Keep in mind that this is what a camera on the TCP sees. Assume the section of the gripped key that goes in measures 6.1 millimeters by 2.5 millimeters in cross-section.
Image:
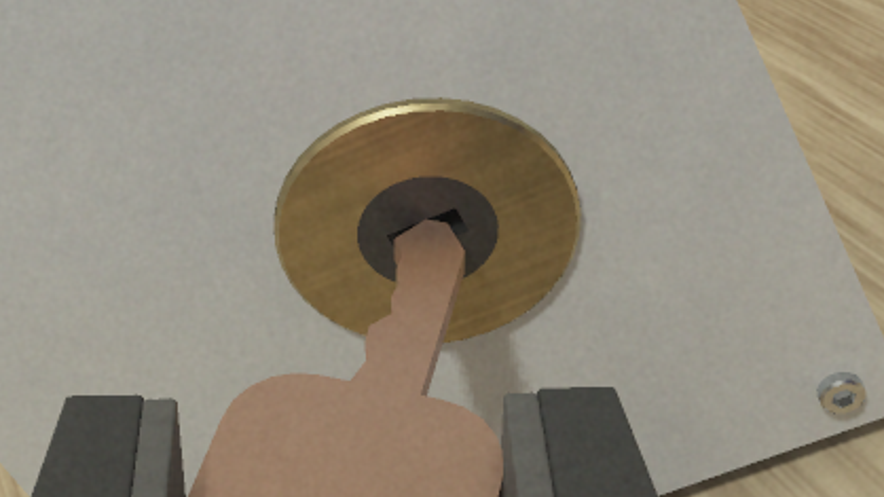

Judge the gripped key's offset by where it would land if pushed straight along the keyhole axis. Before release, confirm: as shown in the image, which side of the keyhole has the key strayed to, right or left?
Right
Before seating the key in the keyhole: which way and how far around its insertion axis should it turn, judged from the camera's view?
counterclockwise 25.7°
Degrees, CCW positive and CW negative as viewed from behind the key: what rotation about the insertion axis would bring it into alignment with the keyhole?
25.7°
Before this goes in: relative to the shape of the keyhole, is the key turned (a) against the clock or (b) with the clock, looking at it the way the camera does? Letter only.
b
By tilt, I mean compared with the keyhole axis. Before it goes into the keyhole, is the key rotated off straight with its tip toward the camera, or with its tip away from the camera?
It's rotated with its tip toward the camera.
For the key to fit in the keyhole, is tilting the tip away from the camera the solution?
Yes
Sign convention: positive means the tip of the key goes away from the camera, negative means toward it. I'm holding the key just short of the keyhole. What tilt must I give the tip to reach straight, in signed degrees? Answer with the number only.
1.6
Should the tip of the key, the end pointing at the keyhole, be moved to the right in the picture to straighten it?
No
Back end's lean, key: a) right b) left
b
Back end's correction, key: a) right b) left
a
